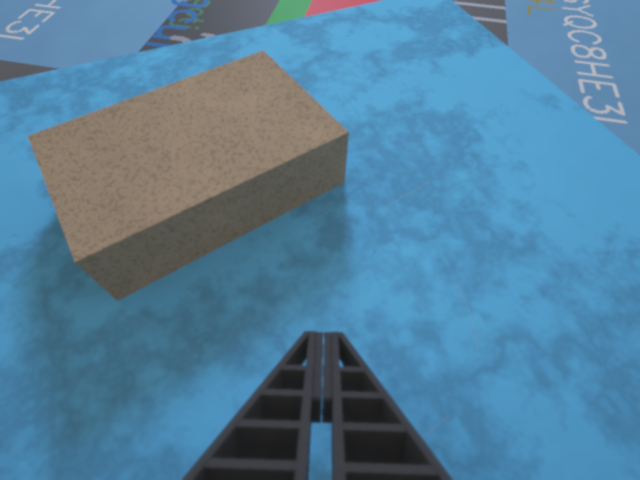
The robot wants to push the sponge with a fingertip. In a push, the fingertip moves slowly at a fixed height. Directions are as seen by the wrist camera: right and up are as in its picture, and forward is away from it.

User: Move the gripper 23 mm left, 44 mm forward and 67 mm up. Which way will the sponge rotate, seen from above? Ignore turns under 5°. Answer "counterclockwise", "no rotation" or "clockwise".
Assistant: counterclockwise

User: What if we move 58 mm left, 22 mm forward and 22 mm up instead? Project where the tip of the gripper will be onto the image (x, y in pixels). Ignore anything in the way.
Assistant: (161, 264)

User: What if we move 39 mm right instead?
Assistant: (453, 341)
